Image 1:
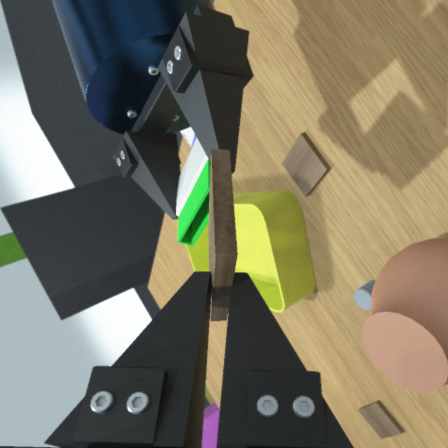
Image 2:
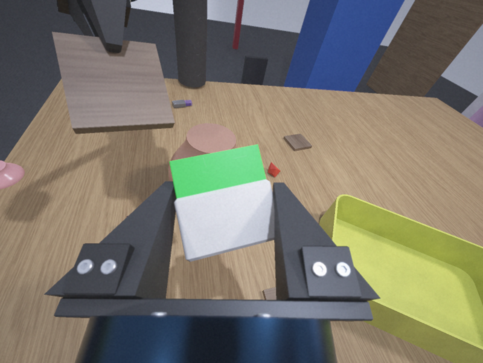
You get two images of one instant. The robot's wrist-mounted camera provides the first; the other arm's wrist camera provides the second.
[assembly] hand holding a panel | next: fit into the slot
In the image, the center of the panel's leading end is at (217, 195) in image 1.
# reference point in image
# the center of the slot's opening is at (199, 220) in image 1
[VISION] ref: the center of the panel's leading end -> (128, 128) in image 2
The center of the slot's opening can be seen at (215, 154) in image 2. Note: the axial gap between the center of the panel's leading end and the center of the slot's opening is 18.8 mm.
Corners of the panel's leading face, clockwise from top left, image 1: (211, 148), (229, 149), (222, 231), (208, 230)
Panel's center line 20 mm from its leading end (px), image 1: (219, 235)
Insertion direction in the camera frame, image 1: [-0.07, -0.87, 0.48]
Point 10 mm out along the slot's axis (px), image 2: (211, 136)
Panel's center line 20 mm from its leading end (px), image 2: (119, 89)
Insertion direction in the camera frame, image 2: [0.22, 0.97, -0.08]
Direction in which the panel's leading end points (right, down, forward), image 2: [0.26, 0.96, -0.07]
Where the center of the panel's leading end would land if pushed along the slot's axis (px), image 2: (136, 166)
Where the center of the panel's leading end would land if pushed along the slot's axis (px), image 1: (216, 162)
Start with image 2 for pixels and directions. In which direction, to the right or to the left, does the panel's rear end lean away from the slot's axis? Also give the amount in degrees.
2° left
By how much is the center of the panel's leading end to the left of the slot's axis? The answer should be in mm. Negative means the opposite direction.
37.9
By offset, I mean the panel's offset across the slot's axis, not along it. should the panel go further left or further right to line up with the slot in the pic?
further right
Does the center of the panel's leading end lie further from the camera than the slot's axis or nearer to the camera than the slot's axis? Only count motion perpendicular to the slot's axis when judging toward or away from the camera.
Nearer
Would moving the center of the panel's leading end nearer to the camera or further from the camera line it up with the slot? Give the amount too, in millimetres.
1.9 mm further
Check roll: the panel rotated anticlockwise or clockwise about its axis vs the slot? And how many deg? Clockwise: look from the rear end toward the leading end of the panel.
21° anticlockwise
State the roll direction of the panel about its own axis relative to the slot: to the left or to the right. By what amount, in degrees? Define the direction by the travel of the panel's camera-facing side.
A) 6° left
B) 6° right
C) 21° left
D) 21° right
D
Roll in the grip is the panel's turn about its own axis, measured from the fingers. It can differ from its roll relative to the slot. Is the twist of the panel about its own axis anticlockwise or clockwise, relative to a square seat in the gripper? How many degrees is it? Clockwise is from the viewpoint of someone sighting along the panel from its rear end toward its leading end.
7° clockwise
